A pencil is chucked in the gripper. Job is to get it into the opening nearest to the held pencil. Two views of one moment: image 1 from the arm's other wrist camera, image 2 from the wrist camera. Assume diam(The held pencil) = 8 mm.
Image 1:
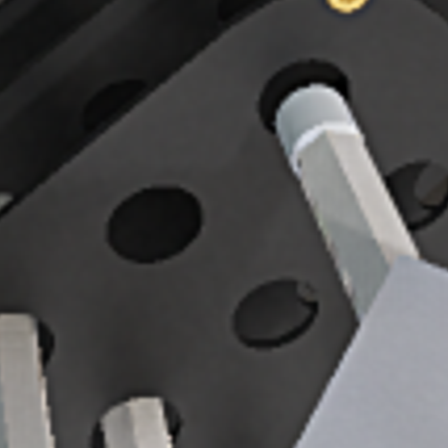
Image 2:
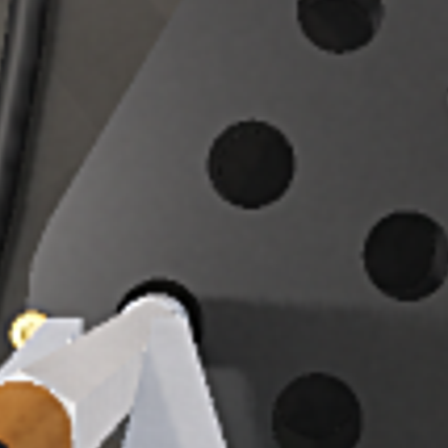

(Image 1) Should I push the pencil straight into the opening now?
Yes. It's lined up and straight, so slide it straight in.
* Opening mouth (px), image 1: (304, 99)
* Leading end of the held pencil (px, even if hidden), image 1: (308, 111)
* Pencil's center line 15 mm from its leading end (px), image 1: (343, 189)
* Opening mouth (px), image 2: (158, 324)
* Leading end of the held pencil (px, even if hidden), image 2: (156, 328)
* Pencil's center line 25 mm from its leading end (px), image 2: (132, 348)
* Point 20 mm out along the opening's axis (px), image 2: (140, 339)
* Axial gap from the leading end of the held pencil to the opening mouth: 2.6 mm
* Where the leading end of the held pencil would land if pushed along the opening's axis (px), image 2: (158, 327)
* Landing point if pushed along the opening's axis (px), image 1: (302, 99)
